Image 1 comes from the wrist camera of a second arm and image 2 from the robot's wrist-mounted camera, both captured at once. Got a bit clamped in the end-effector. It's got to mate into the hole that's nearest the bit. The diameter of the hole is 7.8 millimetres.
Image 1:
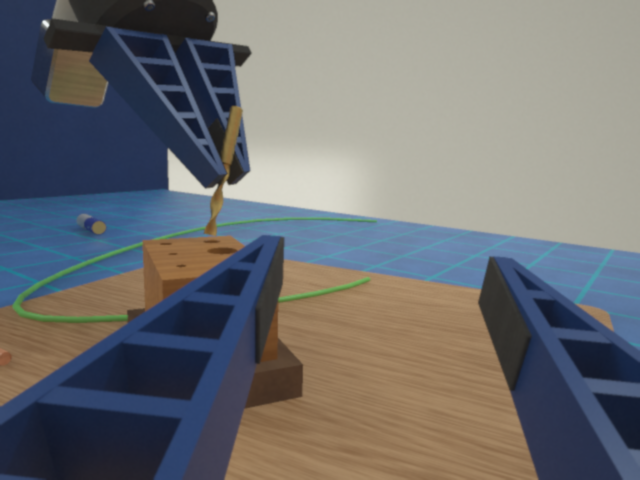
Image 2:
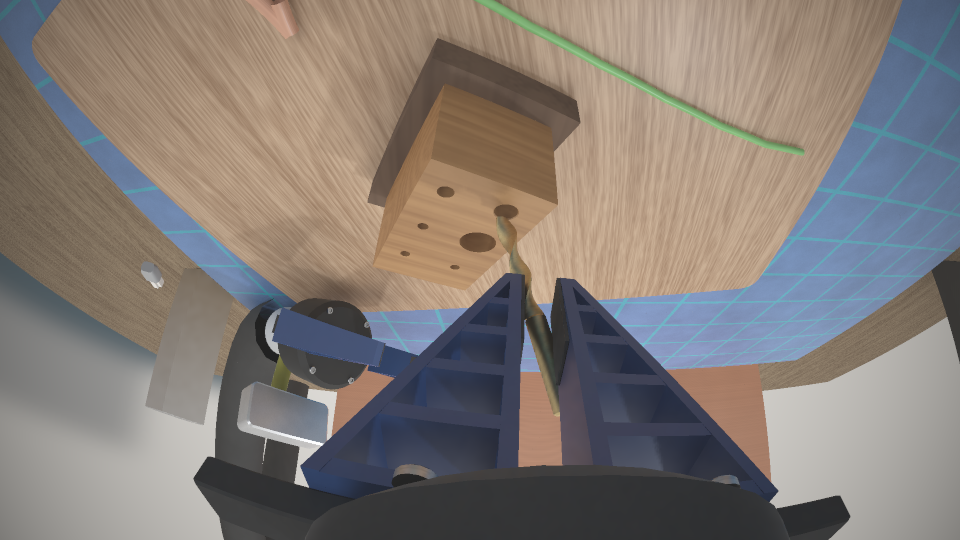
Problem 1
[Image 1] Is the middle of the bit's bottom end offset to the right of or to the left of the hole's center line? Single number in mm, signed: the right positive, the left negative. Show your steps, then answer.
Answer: Leading end at (209, 235), hole at (211, 241)
Gap along the axis ≈ 3.2 mm
Pushed straight in, it lands at (209, 241)
Its miss has a component of 1.9 px to the left
Scale that way ≈ 2.16 px/mm
Offset = 1.9 / 2.16 = 0.9 mm
Answer: -0.9
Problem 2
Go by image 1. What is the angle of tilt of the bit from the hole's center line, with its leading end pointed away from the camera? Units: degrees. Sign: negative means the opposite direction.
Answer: -11
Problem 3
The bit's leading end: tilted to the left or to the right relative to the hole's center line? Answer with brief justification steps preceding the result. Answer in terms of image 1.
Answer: Leading end at (209, 235)
50 mm back along its center line: (231, 132)
If it were straight, that would be at (208, 126)
The difference has a component of 23.7 px to the right
At about 2.2 px/mm, that's 23.7 / 2.2 = 10.8 mm
Its rear end leans asin(10.8 / 50) = 12° that way, so its leading end points to the left
Answer: Left
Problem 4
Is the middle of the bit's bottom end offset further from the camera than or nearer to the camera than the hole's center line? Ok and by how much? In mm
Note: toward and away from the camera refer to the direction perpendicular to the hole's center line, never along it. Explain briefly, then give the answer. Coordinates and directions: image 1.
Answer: Image 1: leading end at (209, 235), hole at (211, 241)
Image 2: leading end at (502, 220), hole at (506, 212)
Let g be the gap along the axis, d the offset away from image 1's camera, and s the offset to the right in image 1
s ≈ -0.9 mm
In image 1 it looks 3.0 mm out along the axis: 0.98 g + 0.2 d = 3.0
In image 2 it looks -1.0 mm across the axis (right is positive): 0.65 d + 0.76 s = -1.0
Solving: g = 3.2 mm, d = -0.5 mm
Answer: Nearer, 0.5 mm
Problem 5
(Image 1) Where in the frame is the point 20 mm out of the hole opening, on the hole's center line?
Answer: (211, 199)
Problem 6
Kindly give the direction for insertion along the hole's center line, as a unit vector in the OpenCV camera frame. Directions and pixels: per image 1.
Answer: [-0.03, 0.98, 0.19]
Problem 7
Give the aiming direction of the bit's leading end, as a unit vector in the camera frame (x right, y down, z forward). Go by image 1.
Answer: [-0.20, 0.98, -0.03]
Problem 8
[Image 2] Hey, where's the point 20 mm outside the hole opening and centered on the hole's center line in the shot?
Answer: (505, 266)
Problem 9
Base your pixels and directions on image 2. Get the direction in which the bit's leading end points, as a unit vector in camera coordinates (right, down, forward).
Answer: [-0.24, -0.85, 0.47]
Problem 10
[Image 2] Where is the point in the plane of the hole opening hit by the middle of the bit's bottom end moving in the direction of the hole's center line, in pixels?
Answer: (502, 211)
